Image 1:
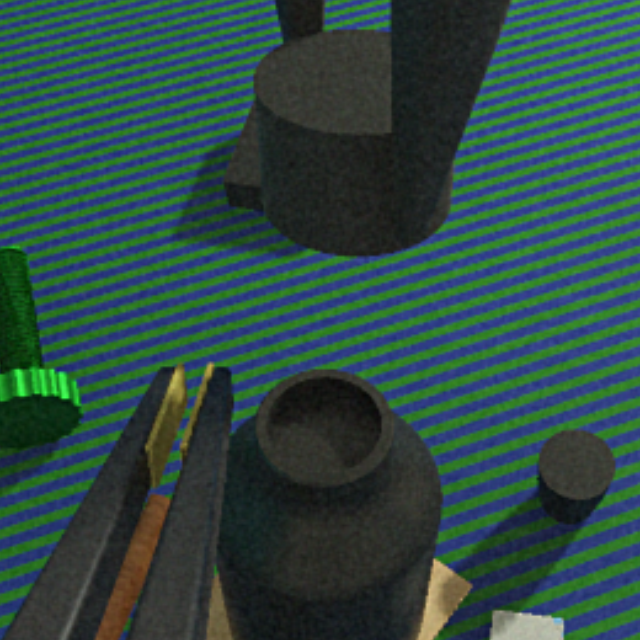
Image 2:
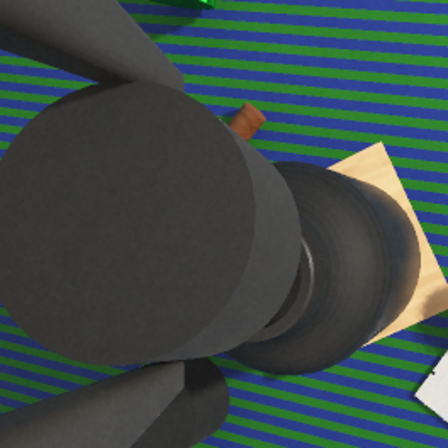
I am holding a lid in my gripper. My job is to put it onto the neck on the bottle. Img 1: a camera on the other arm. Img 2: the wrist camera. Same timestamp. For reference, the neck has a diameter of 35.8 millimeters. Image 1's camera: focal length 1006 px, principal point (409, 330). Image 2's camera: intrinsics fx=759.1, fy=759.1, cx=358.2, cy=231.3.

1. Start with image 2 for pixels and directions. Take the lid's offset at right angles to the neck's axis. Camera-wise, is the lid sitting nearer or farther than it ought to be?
nearer
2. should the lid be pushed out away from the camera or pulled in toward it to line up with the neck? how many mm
pushed out away from the camera, 13.6 mm
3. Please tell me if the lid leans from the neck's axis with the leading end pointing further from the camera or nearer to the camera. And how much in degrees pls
further, 3.5°
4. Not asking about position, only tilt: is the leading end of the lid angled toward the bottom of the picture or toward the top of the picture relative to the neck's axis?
down
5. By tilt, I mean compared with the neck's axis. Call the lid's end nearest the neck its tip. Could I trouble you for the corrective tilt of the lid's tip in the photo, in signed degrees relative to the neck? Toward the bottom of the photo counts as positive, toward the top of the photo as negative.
-7.1°
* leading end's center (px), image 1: (357, 198)
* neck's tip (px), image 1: (324, 423)
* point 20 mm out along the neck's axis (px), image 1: (323, 377)
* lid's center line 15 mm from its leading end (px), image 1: (357, 137)
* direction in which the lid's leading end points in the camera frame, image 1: [-0.04, 0.72, 0.69]
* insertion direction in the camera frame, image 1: [-0.06, 0.62, 0.78]
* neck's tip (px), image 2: (247, 274)
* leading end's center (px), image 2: (190, 242)
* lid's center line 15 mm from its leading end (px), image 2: (155, 231)
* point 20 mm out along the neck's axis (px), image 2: (219, 279)
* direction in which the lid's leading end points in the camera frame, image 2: [0.15, 0.13, 0.98]
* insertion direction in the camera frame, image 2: [0.19, 0.00, 0.98]
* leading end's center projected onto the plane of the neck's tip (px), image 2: (293, 239)
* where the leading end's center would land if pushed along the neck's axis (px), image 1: (352, 379)
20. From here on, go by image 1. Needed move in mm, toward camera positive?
14.0 mm
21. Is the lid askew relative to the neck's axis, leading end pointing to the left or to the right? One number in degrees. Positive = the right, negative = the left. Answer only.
0.8
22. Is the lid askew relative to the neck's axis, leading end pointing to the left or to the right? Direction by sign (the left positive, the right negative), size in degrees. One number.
-0.8
